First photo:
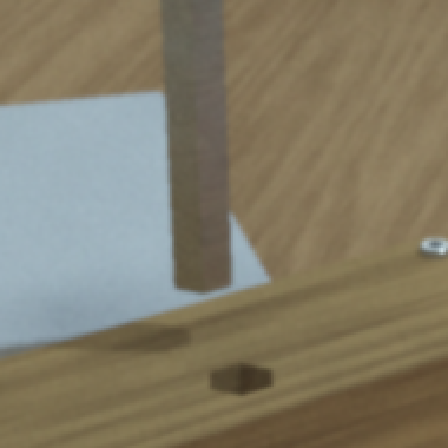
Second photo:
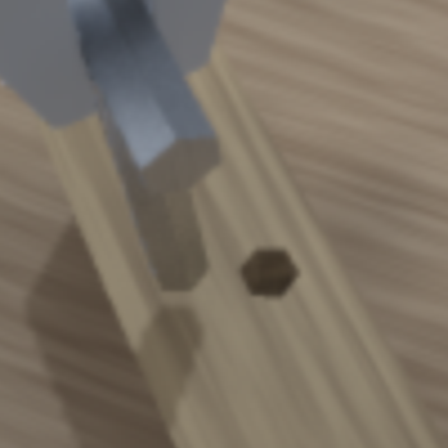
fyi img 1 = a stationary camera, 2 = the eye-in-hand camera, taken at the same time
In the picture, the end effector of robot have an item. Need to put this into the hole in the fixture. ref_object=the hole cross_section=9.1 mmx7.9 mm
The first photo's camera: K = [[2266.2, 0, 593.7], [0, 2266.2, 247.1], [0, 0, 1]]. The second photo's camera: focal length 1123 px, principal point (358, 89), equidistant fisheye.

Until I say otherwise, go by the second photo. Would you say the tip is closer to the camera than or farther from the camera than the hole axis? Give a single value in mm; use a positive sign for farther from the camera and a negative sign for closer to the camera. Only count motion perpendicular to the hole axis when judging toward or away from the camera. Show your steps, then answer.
The second photo: tip at (179, 268), hole at (269, 272)
The first photo: tip at (203, 282), hole at (241, 379)
Let g be the gap along the axis, d the offset away from the second photo's camera, and s the offset to the right in the second photo
s ≈ -12.2 mm
In the second photo it looks 2.3 mm out along the axis: 0.45 g + 0.89 d + 0.07 s = 2.3
In the first photo it looks 12.7 mm out along the axis: 0.89 g + 0.14 d - 0.44 s = 12.7
Solving: g = 8.3 mm, d = -0.7 mm
So: -0.7

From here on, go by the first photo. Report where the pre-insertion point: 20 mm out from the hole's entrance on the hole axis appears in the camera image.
(236, 235)

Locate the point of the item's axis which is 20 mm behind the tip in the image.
(197, 138)

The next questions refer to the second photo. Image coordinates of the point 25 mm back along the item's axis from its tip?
(151, 173)

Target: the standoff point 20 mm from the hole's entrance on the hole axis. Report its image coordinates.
(258, 203)

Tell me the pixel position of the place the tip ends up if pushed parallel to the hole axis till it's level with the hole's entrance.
(187, 294)

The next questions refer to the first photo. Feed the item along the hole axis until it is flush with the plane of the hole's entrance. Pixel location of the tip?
(205, 340)
